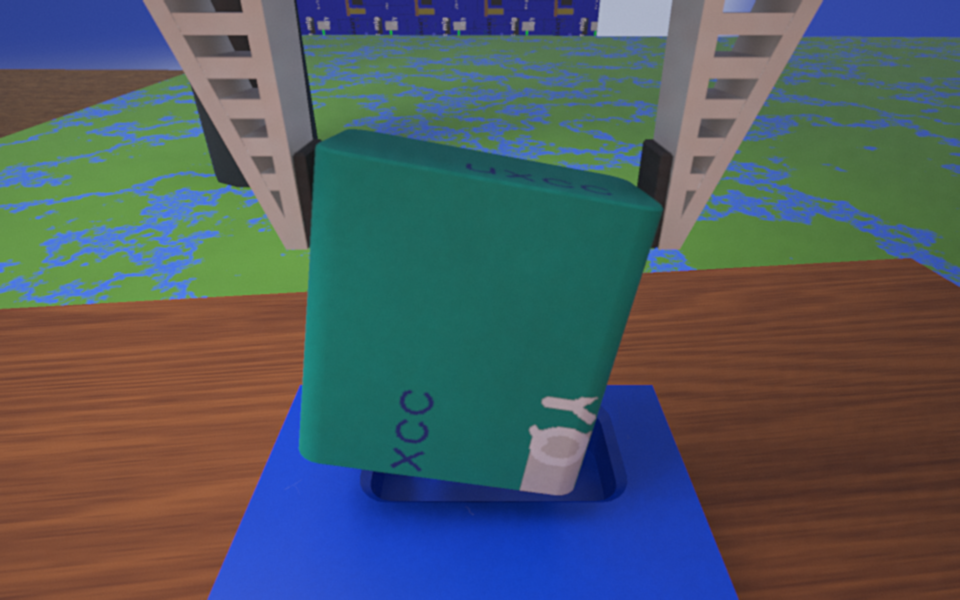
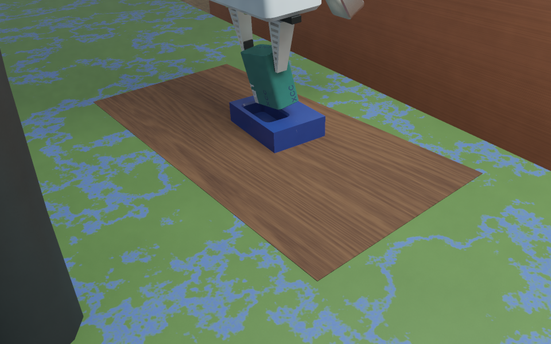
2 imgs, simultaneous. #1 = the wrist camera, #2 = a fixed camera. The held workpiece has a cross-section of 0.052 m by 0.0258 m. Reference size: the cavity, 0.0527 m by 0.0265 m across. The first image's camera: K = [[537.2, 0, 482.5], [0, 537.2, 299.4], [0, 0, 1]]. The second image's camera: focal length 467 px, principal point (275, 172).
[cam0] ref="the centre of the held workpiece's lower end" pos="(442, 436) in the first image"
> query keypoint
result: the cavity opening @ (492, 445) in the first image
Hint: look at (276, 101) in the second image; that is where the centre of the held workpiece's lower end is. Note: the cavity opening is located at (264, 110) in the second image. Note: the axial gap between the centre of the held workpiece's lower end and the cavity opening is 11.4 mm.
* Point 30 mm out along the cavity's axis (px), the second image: (263, 83)
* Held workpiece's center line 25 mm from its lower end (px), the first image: (462, 326)
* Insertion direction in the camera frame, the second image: [0.04, 0.85, 0.53]
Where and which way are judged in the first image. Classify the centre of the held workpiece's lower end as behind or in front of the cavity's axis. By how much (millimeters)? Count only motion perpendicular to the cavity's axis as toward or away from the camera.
In front, 8 mm
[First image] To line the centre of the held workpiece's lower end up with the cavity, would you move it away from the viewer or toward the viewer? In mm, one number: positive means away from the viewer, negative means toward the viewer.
8
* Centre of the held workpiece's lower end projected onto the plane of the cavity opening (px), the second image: (276, 111)
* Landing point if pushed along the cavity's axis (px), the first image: (444, 474)
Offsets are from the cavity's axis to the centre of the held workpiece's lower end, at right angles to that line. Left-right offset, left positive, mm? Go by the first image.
11 mm
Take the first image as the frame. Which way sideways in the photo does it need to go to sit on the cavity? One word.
right
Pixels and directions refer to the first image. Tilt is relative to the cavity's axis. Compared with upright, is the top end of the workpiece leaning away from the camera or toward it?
away
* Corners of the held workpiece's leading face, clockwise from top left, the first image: (330, 384), (556, 416), (575, 497), (295, 460)
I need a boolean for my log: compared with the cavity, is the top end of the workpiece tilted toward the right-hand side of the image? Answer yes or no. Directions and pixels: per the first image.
yes
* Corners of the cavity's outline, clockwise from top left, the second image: (241, 105), (262, 99), (289, 115), (267, 122)
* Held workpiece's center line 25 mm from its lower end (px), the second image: (270, 78)
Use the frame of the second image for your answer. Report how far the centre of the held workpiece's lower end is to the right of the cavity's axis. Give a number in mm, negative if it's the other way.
12
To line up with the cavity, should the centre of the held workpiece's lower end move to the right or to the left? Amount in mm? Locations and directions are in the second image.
Left, 12 mm
